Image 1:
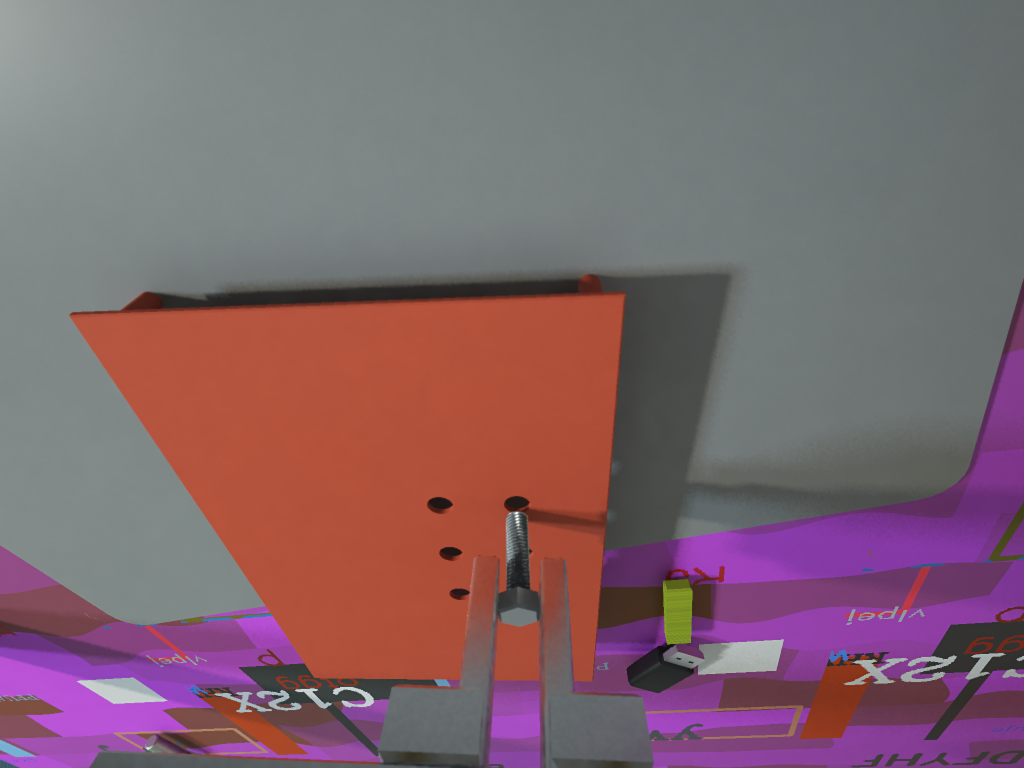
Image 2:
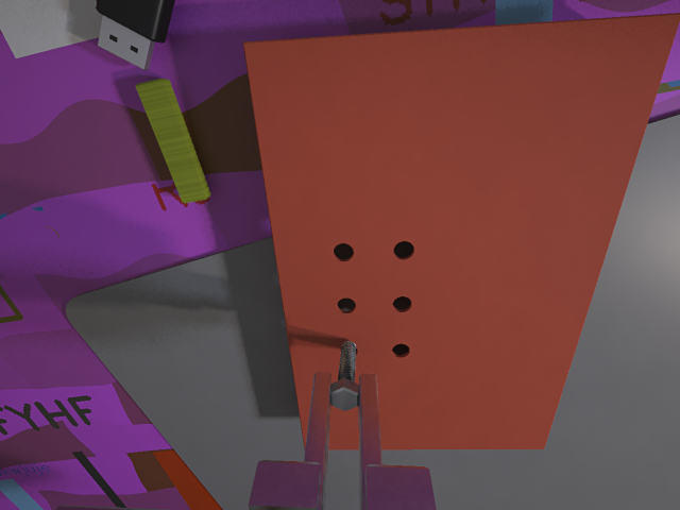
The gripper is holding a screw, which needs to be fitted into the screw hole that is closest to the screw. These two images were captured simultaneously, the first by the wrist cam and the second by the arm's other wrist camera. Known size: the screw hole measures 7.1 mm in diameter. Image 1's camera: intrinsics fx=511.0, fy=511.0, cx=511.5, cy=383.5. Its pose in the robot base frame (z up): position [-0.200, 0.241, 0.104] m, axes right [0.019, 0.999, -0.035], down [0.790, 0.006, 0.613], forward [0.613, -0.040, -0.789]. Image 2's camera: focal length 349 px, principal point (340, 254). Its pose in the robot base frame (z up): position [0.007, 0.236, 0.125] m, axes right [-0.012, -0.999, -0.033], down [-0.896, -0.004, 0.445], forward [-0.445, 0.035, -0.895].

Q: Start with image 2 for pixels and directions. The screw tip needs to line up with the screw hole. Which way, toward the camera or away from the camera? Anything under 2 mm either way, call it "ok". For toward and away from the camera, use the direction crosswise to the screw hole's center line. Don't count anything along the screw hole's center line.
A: Away
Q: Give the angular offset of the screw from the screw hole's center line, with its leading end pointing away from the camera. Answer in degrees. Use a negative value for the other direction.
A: +2
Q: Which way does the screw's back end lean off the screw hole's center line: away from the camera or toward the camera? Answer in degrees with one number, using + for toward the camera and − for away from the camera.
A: +2
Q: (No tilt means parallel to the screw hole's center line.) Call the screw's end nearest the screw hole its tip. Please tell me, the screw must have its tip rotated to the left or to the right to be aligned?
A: To the left.
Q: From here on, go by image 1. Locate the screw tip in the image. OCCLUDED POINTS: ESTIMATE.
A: (517, 517)
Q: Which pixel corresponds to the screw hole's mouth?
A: (517, 504)
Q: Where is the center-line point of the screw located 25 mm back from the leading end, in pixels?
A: (518, 607)
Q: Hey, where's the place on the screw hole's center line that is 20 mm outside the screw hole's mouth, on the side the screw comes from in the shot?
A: (514, 572)
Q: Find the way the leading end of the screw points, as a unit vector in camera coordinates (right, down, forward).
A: [-0.01, -0.64, 0.76]
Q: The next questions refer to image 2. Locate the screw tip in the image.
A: (348, 346)
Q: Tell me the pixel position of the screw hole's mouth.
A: (348, 351)
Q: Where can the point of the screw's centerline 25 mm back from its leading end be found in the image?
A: (344, 395)
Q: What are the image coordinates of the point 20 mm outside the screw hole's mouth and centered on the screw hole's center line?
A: (348, 390)
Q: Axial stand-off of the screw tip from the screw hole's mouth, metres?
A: 0.0012 m
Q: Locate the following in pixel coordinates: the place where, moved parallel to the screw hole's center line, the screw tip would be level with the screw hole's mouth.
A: (348, 344)
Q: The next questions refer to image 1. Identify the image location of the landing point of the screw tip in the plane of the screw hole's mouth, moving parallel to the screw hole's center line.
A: (517, 513)
